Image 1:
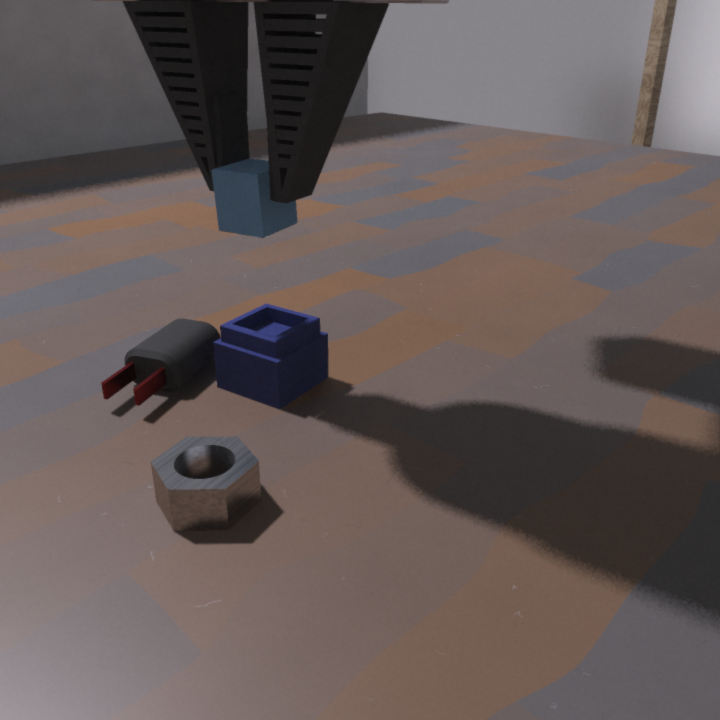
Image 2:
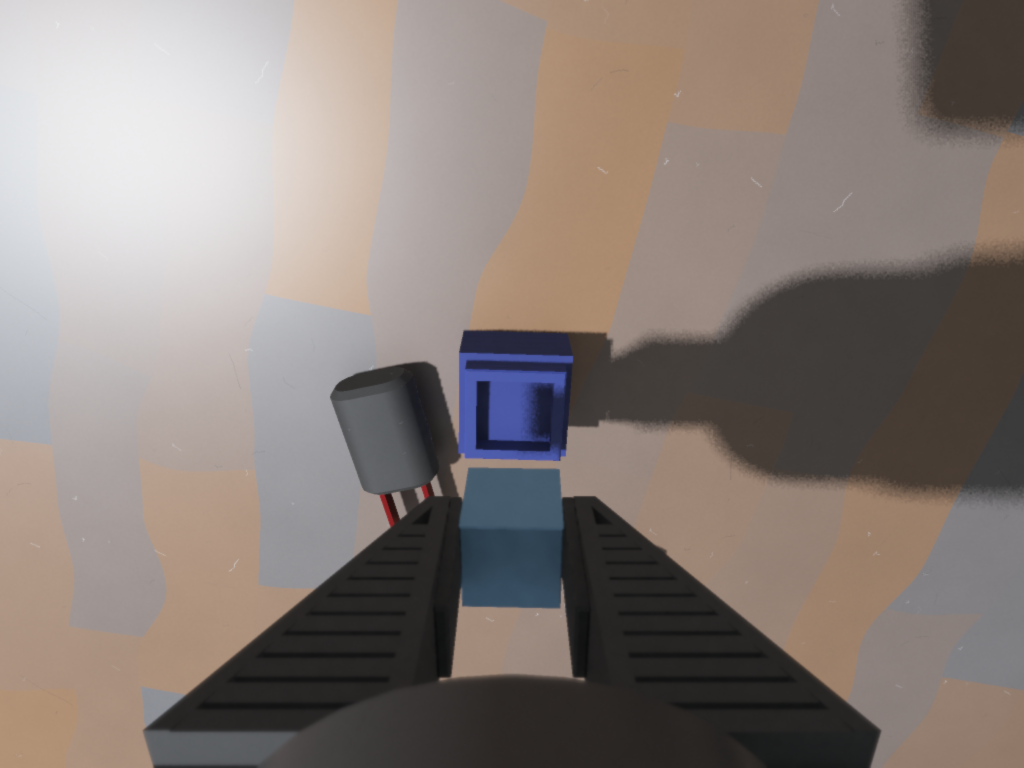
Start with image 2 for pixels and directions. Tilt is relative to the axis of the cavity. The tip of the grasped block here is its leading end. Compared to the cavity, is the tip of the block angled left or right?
Right.
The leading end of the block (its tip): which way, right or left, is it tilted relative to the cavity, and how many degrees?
Right, 2°
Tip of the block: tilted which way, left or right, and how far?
2° to the right
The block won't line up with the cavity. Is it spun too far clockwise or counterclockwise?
It's spun 2° too far counterclockwise.
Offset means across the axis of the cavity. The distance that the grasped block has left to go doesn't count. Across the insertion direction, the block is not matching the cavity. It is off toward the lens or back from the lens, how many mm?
Back from the lens, 3.5 mm.
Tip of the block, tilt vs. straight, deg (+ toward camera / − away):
2°
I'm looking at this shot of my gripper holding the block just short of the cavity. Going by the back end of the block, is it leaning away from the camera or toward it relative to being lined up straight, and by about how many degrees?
Away from the camera, 2°
